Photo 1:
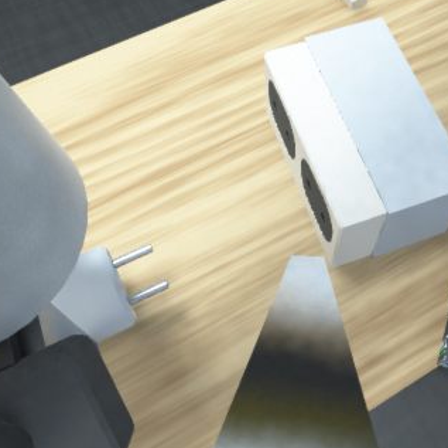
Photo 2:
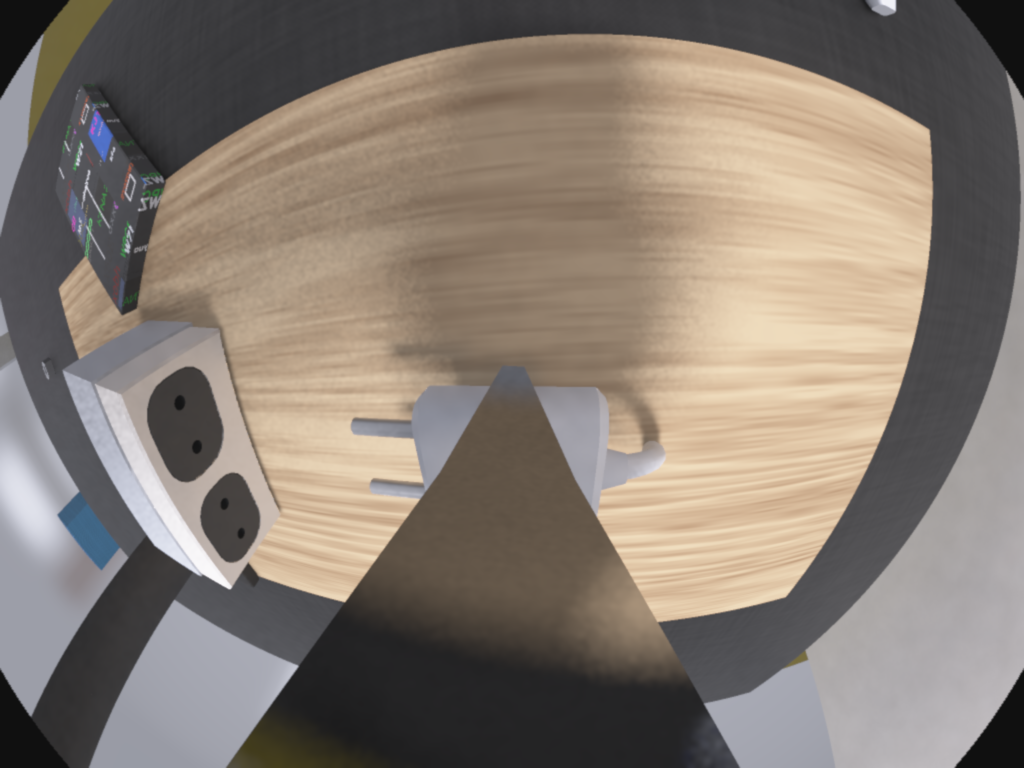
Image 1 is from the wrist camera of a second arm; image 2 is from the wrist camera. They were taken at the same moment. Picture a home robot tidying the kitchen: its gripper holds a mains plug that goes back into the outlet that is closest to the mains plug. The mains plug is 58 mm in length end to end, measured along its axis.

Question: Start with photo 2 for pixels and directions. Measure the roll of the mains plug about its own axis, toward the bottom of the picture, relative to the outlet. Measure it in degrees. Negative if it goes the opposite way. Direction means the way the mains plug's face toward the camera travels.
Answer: -1.6

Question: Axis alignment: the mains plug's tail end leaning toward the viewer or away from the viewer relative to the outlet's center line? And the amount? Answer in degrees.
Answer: Toward, 4.6°

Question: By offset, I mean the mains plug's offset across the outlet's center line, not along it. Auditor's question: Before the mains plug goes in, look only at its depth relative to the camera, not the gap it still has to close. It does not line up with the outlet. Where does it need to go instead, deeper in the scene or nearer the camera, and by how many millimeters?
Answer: Deeper in the scene, 4.5 mm

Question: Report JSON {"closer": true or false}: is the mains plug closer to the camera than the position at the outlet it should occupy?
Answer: {"closer": true}
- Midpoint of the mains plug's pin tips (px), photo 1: (159, 265)
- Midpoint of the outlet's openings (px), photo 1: (315, 200)
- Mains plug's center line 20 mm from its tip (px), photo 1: (117, 284)
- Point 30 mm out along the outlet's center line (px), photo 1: (256, 220)
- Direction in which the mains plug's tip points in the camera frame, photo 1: [0.88, -0.41, 0.23]
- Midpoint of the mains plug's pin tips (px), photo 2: (363, 457)
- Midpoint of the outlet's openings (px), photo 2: (188, 425)
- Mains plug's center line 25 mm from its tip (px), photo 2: (457, 464)
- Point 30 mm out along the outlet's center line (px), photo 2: (240, 442)
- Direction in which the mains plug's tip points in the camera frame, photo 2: [-0.99, -0.01, 0.10]
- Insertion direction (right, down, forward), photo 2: [-0.99, -0.12, 0.05]
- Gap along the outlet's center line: 77.8 mm
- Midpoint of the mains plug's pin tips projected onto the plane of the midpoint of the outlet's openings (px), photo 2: (182, 411)
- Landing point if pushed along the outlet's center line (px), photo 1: (320, 211)
